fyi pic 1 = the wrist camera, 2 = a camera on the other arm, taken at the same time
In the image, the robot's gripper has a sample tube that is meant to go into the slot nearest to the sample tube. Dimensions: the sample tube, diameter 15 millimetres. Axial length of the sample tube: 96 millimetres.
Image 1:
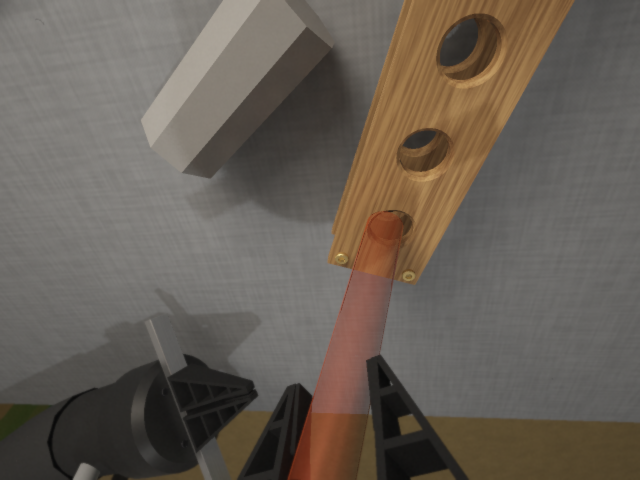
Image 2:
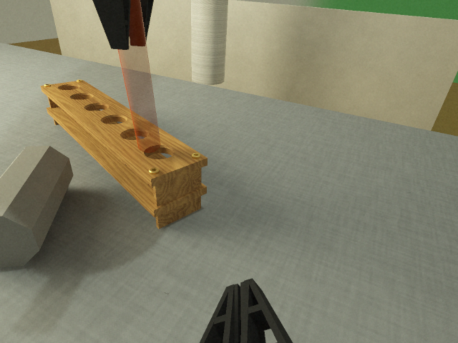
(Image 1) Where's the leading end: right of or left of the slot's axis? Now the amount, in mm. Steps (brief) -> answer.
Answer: Leading end at x=385, y=224, slot at x=391, y=230
Gap along the axis ≈ 3.7 mm
Pushed straight in, it lands at x=384, y=219
Its miss has a component of 5.9 px left
Scale that way ≈ 2.41 px/mm
Offset = 5.9 / 2.41 = 2.4 mm
Answer: 2.4 mm left

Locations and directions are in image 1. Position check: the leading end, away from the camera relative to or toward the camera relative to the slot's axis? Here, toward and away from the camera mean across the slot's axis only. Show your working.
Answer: Image 1: leading end at x=385, y=224, slot at x=391, y=230
Image 2: leading end at x=149, y=146, slot at x=159, y=151
Let g be the gap along the axis, d the offset away from image 1's camera, and s the offset to the right in image 1
s ≈ -2.4 mm
In image 1 it looks -2.9 mm out along the axis: 0.57 g + 0.82 d + 0.01 s = -2.9
In image 2 it looks 4.0 mm out along the axis: 0.88 g - 0.28 d + 0.38 s = 4.0
Solving: g = 3.7 mm, d = -6.0 mm
Answer: toward

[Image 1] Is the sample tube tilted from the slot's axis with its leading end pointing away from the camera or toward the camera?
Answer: toward

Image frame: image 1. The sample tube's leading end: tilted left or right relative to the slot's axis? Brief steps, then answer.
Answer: Leading end at x=385, y=224
50 mm back along its center line: x=360, y=324
If it were straight, that would be at x=392, y=317
The difference has a component of 33.0 px left
At about 3.31 px/mm, that's 33.0 / 3.31 = 10.0 mm
Its rear end leans asin(10.0 / 50) = 12° that way, so its leading end points right
Answer: right

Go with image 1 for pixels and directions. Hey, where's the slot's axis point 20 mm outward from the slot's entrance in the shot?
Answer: x=394, y=260

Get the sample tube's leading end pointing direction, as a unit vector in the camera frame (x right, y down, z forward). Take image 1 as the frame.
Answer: [0.28, -0.65, 0.70]

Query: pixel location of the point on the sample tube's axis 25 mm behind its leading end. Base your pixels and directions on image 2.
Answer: x=144, y=115

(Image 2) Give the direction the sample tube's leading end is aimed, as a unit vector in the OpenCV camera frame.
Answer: [-0.05, 0.72, 0.70]

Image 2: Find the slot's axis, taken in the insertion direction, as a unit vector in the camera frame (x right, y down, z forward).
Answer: [-0.06, 0.85, 0.53]

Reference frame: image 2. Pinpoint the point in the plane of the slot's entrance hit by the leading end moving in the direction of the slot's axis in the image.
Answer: x=150, y=151
